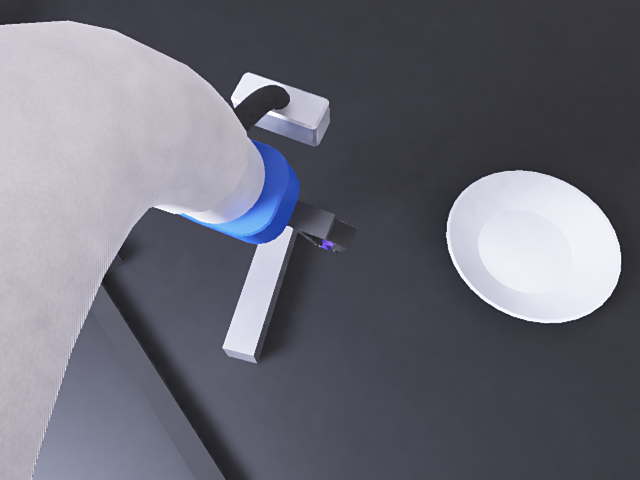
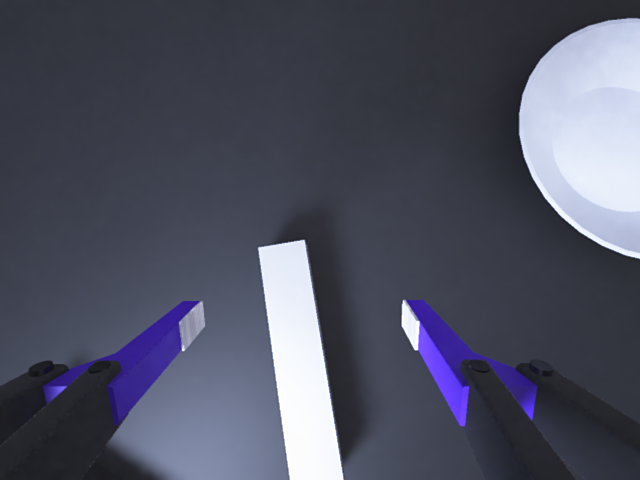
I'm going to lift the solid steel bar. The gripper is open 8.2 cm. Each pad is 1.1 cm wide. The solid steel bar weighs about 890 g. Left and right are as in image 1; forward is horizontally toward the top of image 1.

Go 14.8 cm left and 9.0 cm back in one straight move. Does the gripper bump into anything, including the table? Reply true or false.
false
